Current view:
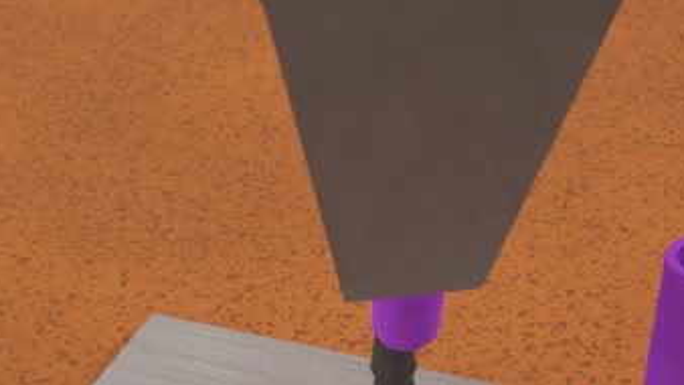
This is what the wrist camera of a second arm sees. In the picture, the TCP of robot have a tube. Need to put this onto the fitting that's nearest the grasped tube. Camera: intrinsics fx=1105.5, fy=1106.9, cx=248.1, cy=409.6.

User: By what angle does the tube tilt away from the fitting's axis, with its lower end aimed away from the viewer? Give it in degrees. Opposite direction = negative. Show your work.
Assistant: If it were straight, the tube would be seen about 53° from end-on
It's seen about 28° from end-on
Its tail end leans 53 - 28 = 25° toward the viewer, so its lower end points away from the viewer
Final answer: 25
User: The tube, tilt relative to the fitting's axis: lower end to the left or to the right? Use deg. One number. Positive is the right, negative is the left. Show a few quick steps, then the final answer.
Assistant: Lower end at (405, 321)
10 mm back along its center line: (408, 283)
If it were straight, that would be at (404, 258)
The difference has a component of 3.4 px to the right
At about 8.0 px/mm, that's 3.4 / 8.0 = 0.4 mm
Its tail end leans asin(0.4 / 10) = 2° that way, so its lower end points to the left
Final answer: -2
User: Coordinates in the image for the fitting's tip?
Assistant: (392, 334)
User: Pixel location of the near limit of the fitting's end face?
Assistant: (393, 345)
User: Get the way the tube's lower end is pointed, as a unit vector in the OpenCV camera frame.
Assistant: [0.09, 0.40, 0.91]
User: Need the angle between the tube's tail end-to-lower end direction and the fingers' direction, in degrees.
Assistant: 0 degrees
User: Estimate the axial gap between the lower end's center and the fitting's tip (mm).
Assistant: 2.0 mm
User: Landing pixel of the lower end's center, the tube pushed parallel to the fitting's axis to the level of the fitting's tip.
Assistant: (405, 333)
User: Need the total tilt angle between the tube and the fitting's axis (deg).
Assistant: 25 degrees
